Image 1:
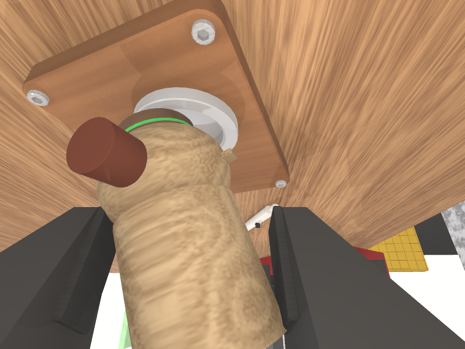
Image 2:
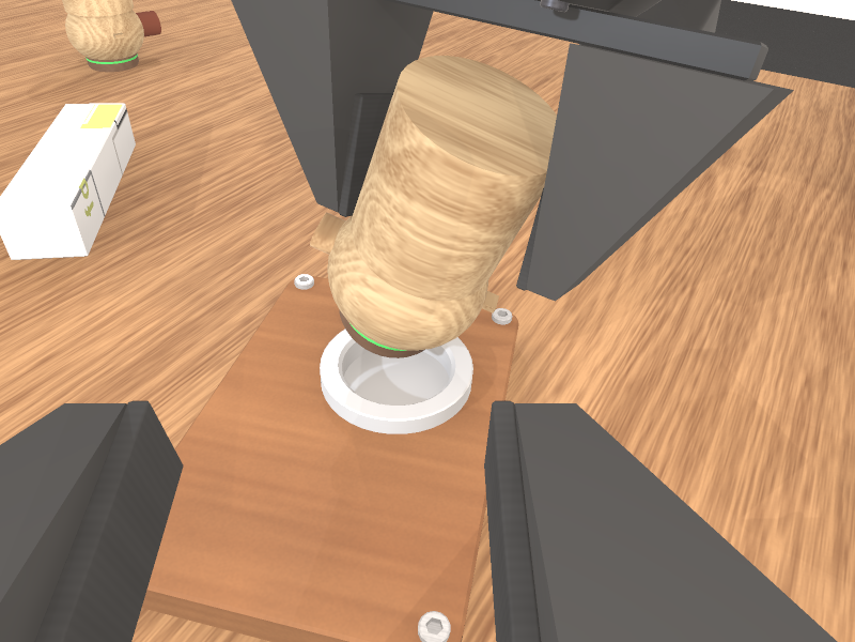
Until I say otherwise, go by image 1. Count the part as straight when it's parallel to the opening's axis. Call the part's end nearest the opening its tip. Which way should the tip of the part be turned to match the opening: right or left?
Right
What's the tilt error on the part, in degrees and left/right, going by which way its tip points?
20° left
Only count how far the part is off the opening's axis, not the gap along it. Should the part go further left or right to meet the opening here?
right
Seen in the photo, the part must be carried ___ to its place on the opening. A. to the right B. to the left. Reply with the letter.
A
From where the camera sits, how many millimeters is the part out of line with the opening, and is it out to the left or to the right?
11.3 mm, to the left
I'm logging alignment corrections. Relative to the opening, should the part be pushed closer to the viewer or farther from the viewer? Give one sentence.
It should be pushed farther from the viewer.
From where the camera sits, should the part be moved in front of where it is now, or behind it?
behind
